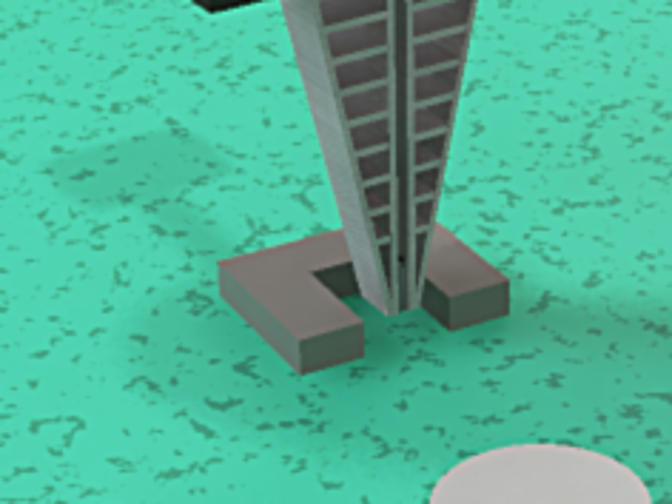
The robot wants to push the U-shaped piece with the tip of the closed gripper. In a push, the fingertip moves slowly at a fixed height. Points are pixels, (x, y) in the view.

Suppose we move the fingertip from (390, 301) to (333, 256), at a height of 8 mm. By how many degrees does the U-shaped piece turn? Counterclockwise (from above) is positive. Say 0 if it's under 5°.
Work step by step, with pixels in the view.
In the view, it goes mostly left.
The center of mass is at (357, 283). Projected to the push's height, it's at (357, 277).
The push's line passes through the center of mass.
Pushing left, through the center of mass, slides it with almost no turn.
Answer: 0
